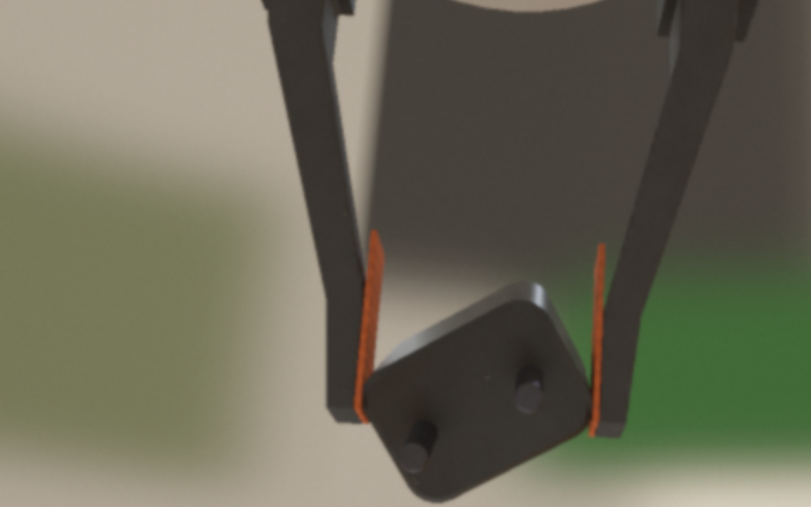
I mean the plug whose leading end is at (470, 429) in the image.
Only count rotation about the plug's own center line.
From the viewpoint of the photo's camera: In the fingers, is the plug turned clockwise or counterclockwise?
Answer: Counterclockwise
